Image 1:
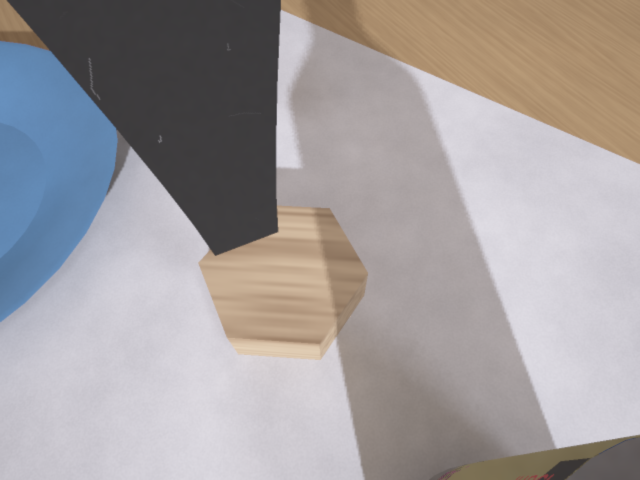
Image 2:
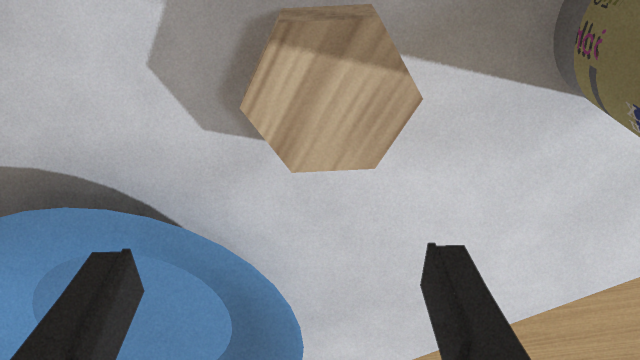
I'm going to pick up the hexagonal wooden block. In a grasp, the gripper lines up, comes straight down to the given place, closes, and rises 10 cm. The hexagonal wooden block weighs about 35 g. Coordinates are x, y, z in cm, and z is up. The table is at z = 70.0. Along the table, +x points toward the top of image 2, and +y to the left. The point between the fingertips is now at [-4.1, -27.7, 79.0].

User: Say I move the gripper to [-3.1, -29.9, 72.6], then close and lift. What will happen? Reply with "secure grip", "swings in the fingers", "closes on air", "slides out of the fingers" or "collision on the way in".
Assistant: closes on air

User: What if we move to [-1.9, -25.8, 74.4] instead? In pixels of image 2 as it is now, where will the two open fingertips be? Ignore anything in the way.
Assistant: [106, 101] and [332, 98]

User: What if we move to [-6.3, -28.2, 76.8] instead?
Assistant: [195, 270] and [412, 266]
